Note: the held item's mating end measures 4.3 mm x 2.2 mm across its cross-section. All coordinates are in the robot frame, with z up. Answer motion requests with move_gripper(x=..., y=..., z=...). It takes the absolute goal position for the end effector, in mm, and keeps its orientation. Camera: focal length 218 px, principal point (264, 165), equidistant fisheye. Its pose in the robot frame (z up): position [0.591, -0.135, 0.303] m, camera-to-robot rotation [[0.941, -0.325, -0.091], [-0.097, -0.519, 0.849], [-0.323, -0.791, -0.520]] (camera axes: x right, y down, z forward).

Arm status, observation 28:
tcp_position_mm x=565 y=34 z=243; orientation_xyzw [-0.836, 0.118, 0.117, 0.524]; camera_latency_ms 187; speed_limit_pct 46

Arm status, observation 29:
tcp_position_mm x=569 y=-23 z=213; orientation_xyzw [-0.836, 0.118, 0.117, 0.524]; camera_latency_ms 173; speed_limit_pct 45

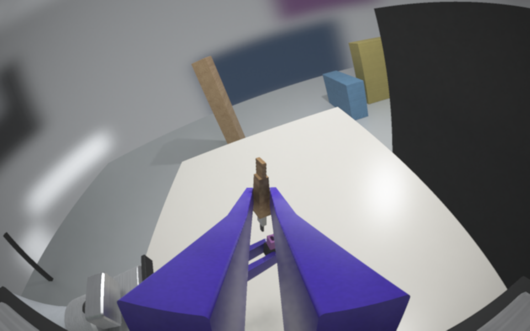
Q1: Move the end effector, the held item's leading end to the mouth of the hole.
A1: move_gripper(x=573, y=-23, z=200)

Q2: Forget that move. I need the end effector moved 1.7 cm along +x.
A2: move_gripper(x=586, y=-23, z=213)
